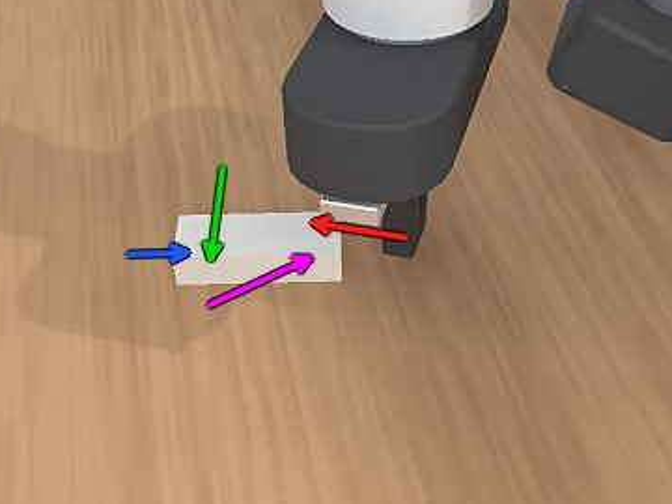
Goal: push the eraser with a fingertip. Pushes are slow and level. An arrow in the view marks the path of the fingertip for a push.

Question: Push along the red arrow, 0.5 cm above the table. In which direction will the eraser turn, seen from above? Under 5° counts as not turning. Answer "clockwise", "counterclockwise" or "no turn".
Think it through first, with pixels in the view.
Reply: The push goes from (404, 237) to (313, 222).
In the view, it goes mostly left.
The center of mass is at (259, 247).
The push's line passes above the center of mass.
Pushing left, above the center of mass, turns it counterclockwise.
Answer: counterclockwise
